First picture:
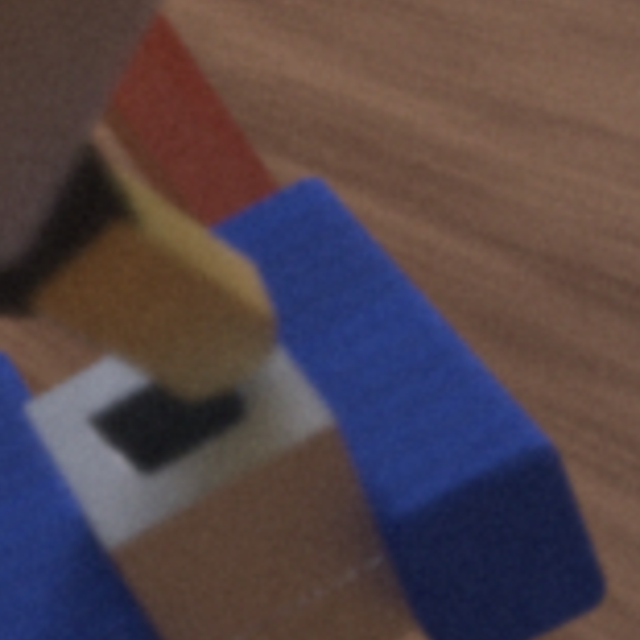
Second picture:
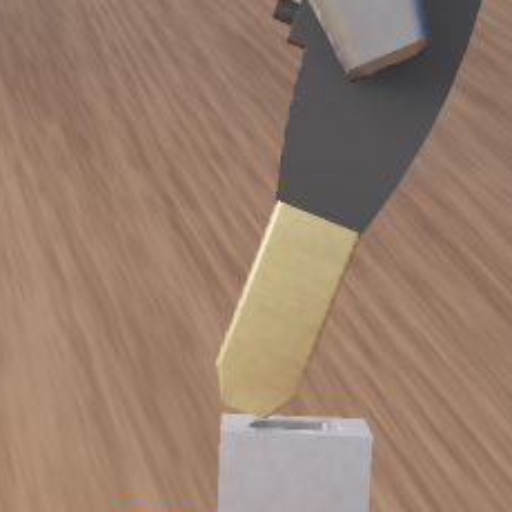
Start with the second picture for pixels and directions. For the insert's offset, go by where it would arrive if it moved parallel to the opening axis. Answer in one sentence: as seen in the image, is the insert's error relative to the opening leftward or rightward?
Its error is leftward.
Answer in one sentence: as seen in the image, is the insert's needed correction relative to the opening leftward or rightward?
Its needed correction is rightward.
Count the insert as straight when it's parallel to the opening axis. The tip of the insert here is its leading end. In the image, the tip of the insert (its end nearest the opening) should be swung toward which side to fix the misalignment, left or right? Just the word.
right
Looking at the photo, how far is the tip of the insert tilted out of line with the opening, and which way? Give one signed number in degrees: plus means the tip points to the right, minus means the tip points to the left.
-19°
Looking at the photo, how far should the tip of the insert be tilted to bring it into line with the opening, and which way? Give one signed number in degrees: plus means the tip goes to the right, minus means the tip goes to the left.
19°
